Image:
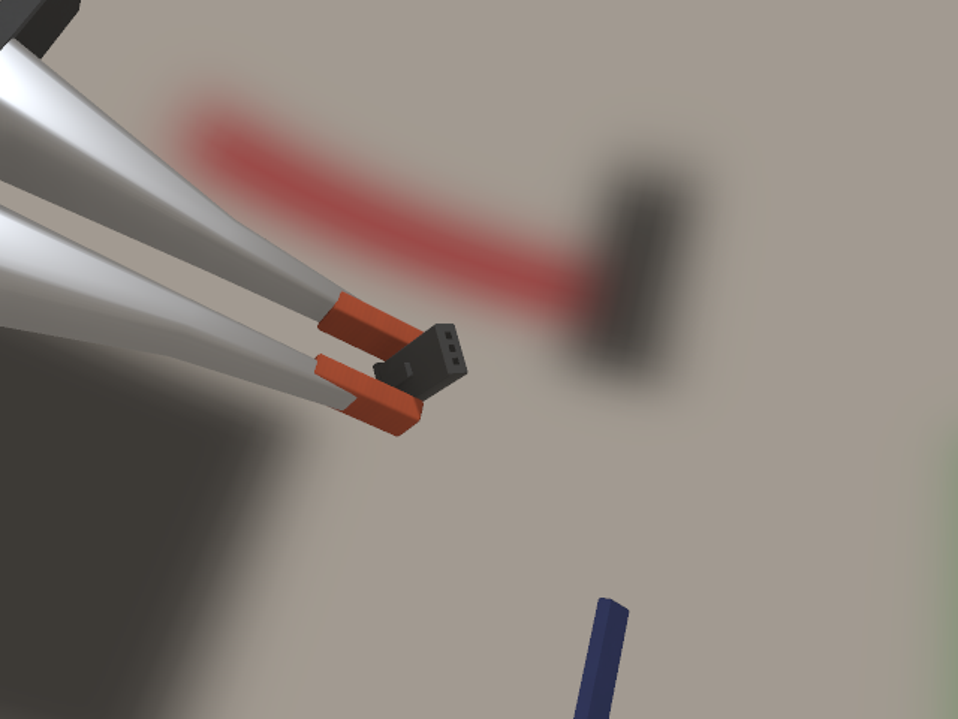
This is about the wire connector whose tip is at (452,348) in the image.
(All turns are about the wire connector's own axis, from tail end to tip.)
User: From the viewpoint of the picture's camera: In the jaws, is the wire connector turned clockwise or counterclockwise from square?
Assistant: Counterclockwise
